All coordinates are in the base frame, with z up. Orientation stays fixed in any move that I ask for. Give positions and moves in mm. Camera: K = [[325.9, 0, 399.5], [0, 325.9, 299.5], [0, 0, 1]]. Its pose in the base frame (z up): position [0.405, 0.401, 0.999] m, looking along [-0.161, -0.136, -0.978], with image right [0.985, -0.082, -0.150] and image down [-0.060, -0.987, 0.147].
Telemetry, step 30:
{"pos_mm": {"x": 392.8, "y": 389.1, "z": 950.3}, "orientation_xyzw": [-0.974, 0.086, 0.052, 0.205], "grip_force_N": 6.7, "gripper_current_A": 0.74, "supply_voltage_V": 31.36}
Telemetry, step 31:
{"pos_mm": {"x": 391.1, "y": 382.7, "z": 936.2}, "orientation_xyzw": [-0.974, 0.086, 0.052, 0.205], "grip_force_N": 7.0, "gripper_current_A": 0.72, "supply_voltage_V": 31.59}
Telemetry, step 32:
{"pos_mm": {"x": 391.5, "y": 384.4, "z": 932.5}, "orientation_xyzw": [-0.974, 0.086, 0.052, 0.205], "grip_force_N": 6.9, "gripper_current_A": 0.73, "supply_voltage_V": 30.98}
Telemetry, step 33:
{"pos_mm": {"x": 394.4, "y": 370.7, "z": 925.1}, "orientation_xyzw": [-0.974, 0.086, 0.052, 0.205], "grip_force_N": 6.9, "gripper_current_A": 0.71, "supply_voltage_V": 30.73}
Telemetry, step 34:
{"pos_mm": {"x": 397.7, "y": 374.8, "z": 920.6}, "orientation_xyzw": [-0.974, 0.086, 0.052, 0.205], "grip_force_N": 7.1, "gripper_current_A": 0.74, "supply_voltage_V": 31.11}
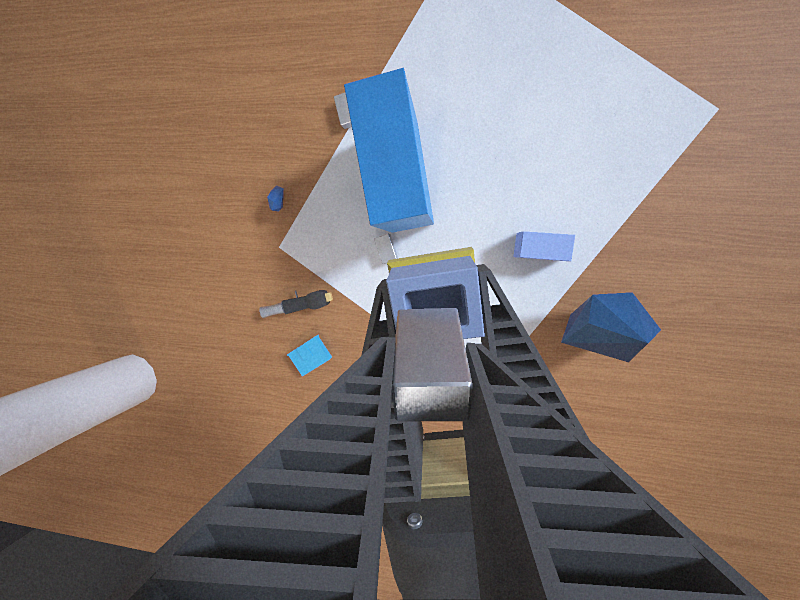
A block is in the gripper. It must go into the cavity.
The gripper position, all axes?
{"x": 397.7, "y": 374.8, "z": 920.6}

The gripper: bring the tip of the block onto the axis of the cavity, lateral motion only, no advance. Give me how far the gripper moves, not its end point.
{"x": 2.7, "y": 2.7, "z": 0.4}

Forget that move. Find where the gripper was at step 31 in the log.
{"x": 391.1, "y": 382.7, "z": 936.2}
